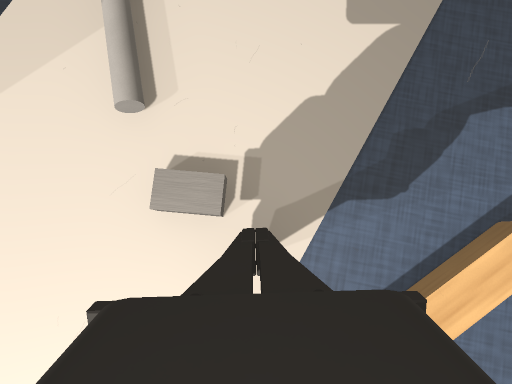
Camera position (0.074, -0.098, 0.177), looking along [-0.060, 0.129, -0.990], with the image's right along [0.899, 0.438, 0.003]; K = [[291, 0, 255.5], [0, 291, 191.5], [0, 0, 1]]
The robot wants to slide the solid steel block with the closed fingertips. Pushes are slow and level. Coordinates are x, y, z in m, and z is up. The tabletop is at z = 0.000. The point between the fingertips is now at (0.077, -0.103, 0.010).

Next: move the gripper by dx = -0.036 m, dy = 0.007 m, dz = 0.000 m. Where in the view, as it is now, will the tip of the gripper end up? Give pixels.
(204, 203)

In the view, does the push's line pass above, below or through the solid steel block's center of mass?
Through it

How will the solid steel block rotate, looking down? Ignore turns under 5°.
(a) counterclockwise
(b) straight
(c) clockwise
b

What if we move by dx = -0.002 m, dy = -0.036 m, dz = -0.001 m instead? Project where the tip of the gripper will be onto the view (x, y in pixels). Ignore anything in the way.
(223, 301)

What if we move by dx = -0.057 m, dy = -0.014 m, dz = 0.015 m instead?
(144, 220)

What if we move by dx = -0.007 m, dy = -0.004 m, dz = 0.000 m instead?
(241, 245)

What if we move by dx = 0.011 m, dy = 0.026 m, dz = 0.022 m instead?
(299, 207)

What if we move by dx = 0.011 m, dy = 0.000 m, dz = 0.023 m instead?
(275, 255)
